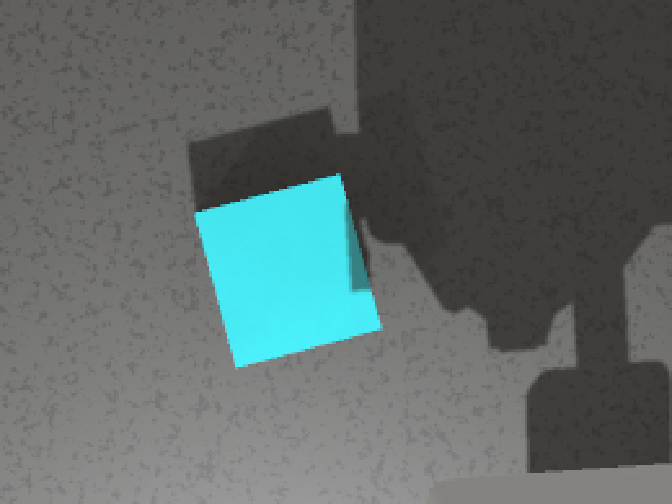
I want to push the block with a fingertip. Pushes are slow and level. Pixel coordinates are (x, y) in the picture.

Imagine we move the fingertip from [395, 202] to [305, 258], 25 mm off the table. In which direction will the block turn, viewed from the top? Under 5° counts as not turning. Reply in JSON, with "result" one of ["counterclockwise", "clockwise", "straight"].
{"result": "straight"}
